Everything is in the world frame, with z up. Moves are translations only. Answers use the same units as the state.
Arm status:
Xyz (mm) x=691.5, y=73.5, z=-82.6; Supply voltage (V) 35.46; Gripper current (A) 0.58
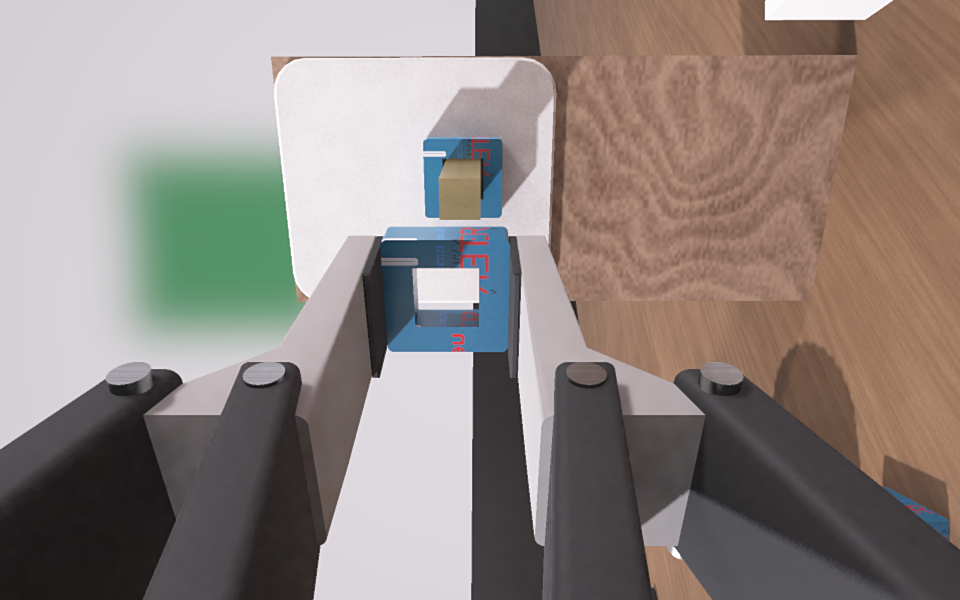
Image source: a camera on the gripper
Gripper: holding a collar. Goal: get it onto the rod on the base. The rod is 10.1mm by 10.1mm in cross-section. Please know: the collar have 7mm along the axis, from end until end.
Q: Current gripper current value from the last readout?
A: 0.58 A
